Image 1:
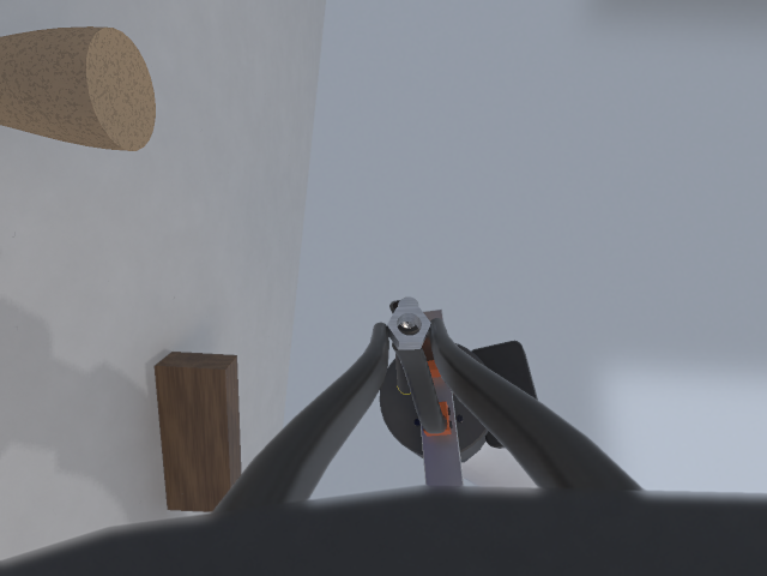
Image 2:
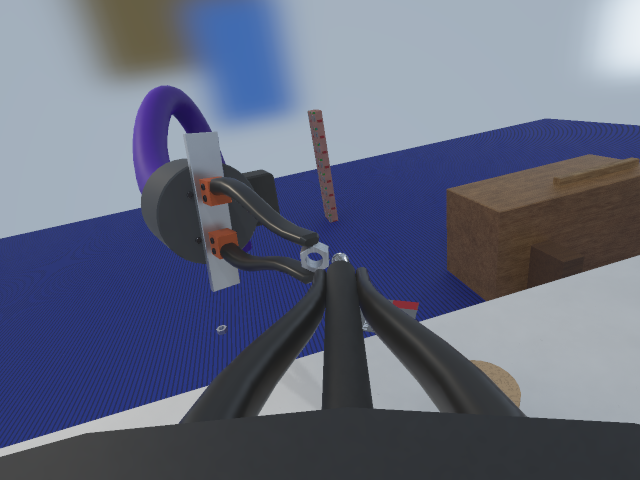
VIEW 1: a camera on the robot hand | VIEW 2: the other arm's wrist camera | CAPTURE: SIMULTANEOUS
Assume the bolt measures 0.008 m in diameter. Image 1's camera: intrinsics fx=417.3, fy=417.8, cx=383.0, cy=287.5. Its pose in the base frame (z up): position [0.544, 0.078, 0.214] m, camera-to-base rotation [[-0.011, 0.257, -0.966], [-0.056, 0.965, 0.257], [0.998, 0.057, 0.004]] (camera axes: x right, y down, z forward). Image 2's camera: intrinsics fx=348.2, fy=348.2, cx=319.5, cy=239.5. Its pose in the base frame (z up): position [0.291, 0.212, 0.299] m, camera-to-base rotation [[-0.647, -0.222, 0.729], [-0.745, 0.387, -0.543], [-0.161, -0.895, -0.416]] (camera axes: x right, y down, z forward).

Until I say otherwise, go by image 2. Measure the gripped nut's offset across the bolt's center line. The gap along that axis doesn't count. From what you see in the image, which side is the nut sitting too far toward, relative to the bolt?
The left

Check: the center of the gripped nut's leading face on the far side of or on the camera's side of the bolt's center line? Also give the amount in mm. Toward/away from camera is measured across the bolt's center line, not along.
2.3 mm to the far side

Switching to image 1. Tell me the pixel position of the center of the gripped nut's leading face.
(407, 332)

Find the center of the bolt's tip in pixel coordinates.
(408, 305)

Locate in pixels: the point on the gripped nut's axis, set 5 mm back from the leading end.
(408, 326)

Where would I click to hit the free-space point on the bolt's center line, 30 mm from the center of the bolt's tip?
(409, 263)

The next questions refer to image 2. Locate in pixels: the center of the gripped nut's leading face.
(314, 260)

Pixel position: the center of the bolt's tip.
(340, 260)

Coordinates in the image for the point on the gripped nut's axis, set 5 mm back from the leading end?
(315, 255)

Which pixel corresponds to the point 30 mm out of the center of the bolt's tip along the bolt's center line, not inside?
(339, 237)

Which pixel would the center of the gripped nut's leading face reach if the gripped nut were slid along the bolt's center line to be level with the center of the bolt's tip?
(313, 263)

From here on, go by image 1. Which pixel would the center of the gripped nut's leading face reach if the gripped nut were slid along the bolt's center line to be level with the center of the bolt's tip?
(407, 336)
